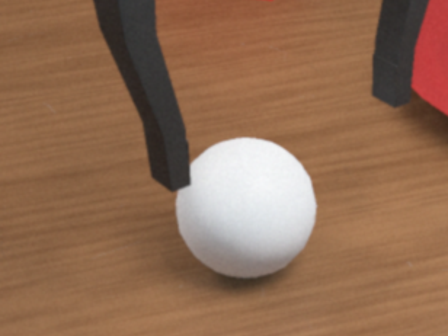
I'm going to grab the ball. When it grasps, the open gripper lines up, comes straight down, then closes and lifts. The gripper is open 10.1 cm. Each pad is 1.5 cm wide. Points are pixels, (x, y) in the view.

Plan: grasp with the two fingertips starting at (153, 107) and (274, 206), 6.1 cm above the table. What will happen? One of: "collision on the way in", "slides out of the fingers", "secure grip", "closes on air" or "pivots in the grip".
closes on air
